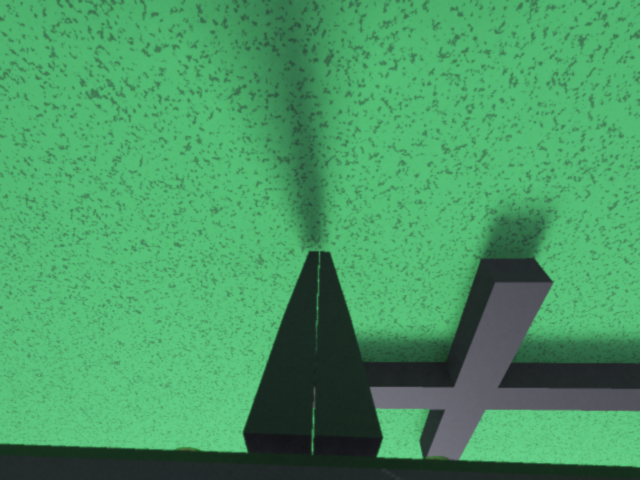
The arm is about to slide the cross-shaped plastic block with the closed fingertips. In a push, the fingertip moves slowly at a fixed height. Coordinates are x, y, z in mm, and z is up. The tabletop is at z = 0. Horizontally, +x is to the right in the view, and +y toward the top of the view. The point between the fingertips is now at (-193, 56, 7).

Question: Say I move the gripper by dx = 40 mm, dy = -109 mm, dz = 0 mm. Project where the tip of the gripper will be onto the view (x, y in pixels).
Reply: (395, 430)

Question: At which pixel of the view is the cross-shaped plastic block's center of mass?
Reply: (465, 386)

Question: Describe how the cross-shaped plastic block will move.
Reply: It slides, and turns counterclockwise by about 40° (seen from above).

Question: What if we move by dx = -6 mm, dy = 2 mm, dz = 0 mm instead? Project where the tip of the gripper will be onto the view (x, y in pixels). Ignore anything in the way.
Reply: (300, 264)

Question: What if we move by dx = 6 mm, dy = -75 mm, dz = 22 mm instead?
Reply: (331, 446)

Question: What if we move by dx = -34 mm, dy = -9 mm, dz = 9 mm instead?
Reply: (213, 309)
